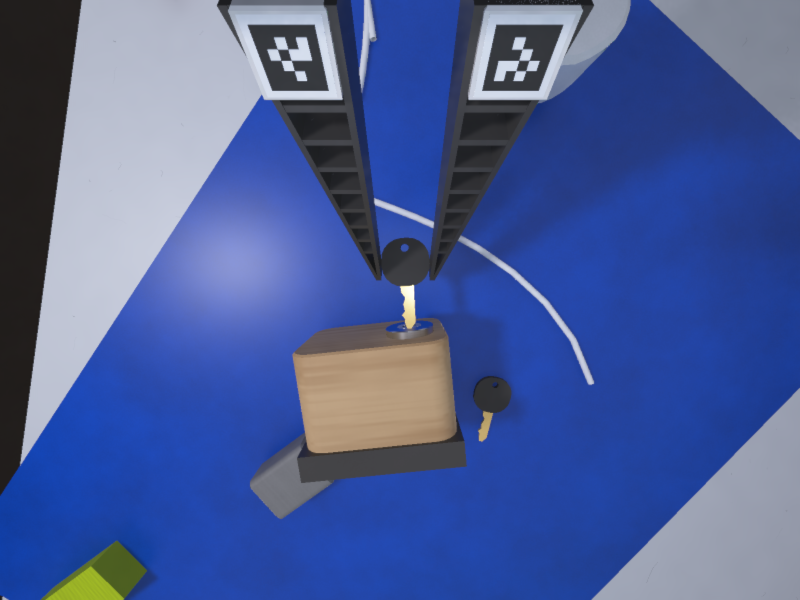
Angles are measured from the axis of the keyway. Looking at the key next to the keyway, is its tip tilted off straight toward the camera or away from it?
Its tip is tilted off toward the camera.
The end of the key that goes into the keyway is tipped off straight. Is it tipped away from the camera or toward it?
toward
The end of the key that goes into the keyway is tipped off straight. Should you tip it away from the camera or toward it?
away
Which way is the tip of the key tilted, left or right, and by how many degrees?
Left, 3 degrees
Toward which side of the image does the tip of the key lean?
Left
